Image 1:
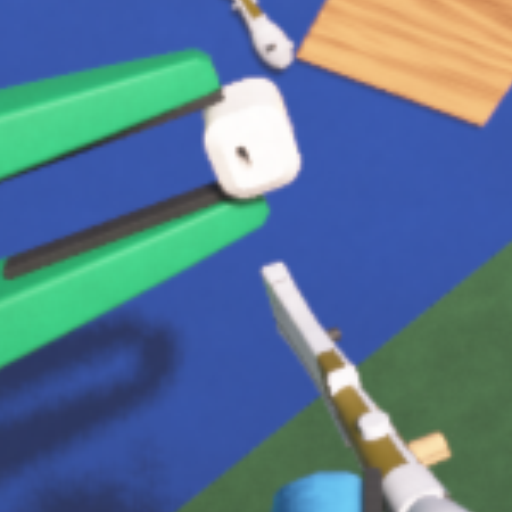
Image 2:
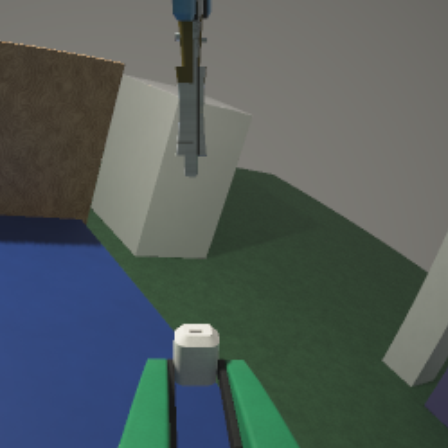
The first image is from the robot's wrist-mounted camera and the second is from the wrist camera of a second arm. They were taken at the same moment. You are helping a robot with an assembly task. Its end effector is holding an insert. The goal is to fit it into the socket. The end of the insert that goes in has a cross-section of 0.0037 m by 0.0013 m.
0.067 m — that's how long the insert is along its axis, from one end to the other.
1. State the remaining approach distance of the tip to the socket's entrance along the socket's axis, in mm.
44.9 mm
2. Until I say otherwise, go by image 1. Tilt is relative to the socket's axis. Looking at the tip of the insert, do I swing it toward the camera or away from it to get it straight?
Toward
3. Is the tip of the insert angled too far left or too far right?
Too far left
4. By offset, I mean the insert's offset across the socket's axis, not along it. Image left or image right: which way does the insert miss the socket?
Image right
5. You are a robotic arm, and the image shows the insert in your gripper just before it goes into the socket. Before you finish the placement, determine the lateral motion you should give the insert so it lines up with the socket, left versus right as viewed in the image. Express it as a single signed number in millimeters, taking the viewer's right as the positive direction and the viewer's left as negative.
-1.1 mm
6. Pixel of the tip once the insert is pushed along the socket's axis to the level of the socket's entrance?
(248, 136)
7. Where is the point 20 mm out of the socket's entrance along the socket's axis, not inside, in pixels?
(250, 214)
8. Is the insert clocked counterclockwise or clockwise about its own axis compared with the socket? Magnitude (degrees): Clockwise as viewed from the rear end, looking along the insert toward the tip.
Can't tell exactly from this view: probably between 18.0° clockwise and 15.0° counterclockwise. I'd look again from closer, or from another side.
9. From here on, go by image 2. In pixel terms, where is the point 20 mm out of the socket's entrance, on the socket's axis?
(199, 267)
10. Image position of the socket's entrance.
(196, 331)
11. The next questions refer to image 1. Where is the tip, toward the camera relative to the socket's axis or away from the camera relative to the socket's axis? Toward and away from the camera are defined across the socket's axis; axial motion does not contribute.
toward
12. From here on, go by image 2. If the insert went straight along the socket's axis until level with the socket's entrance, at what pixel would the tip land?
(185, 328)
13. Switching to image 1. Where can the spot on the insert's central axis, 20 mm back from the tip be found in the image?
(320, 359)
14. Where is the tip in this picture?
(268, 278)
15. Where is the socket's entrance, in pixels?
(243, 158)
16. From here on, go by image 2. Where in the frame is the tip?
(190, 176)
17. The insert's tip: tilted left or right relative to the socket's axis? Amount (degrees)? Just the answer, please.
0.4° right
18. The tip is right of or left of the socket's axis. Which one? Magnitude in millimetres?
3.1 mm left
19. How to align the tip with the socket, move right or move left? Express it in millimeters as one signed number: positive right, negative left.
3.1
